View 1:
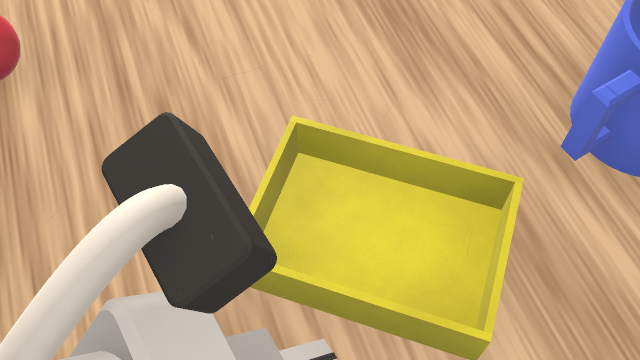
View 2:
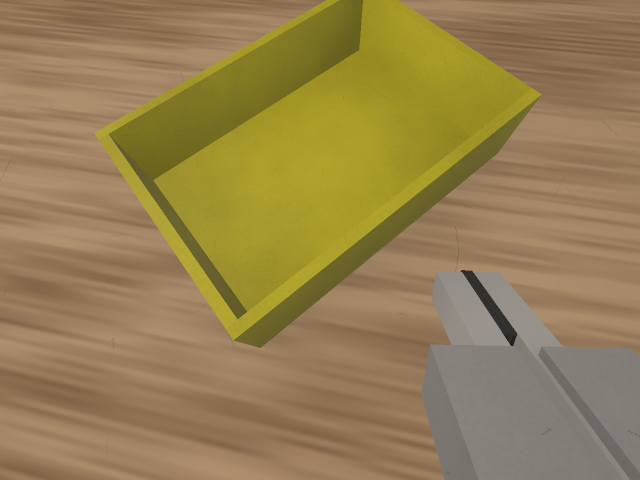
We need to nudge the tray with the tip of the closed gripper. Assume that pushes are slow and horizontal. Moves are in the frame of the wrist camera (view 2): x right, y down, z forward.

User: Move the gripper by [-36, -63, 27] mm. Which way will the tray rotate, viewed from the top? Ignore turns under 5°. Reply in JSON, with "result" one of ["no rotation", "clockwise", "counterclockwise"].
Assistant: {"result": "counterclockwise"}

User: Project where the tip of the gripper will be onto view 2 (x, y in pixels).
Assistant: [344, 120]

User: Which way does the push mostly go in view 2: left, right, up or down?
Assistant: up

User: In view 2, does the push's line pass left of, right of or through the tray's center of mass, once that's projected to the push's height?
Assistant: Right of it
